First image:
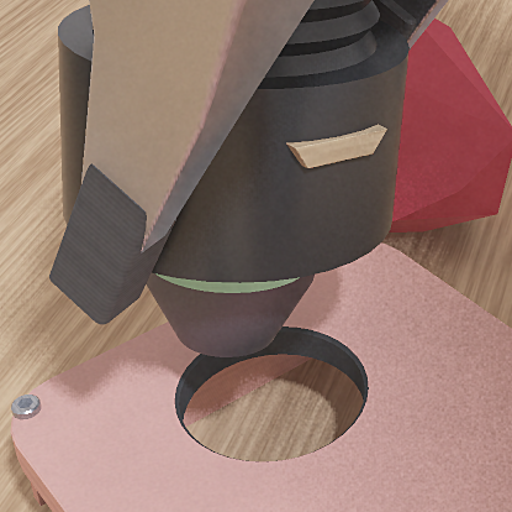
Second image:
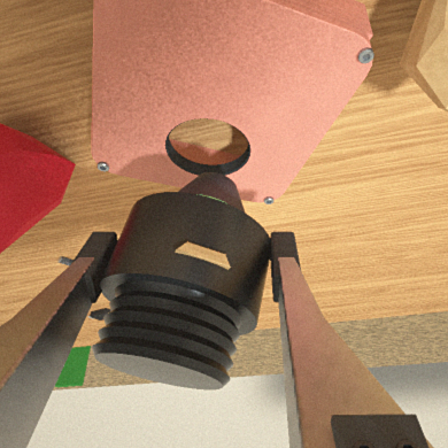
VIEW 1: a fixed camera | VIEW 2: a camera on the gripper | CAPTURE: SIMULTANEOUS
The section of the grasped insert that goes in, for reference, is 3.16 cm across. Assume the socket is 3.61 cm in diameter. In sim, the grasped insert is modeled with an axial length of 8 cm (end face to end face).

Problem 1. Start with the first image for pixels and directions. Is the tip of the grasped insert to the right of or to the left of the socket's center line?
Left
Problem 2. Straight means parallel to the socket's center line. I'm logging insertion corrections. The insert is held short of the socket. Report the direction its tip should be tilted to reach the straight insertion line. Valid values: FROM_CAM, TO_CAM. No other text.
FROM_CAM
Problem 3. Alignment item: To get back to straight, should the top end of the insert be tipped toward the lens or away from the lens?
The top end should be tipped 9° toward the lens.
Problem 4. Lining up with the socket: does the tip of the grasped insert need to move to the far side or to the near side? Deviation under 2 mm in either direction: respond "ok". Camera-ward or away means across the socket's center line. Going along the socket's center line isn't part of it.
ok
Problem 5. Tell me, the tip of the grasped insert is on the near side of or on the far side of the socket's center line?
Far side
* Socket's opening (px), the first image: [272, 389]
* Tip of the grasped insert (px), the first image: [226, 330]
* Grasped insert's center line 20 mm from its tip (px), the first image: [229, 234]
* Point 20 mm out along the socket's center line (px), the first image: [264, 308]
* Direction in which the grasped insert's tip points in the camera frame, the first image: [-0.08, 0.92, 0.39]
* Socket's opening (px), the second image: [208, 150]
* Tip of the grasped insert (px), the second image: [216, 185]
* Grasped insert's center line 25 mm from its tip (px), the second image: [202, 234]
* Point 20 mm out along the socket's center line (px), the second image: [206, 186]
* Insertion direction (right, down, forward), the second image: [-0.02, -0.86, 0.51]
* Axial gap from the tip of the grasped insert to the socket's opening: 14.7 mm
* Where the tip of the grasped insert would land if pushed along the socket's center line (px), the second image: [218, 160]
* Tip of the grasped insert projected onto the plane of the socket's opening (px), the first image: [233, 388]
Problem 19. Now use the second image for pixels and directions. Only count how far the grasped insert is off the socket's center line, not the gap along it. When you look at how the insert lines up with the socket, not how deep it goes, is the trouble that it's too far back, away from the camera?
Yes
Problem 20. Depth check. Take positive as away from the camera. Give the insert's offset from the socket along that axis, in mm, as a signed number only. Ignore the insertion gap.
+6.1
